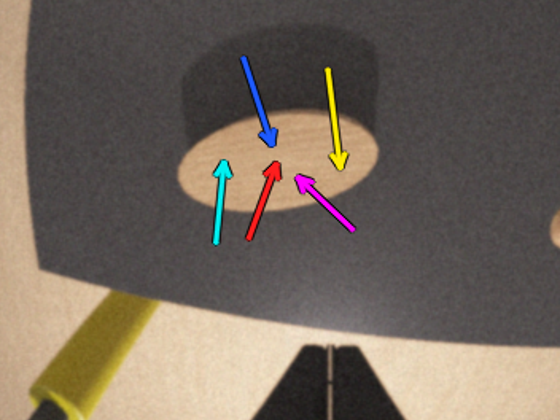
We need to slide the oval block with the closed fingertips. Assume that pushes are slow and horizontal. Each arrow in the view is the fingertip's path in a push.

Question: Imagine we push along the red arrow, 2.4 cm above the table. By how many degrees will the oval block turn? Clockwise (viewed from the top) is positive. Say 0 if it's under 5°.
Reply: 0
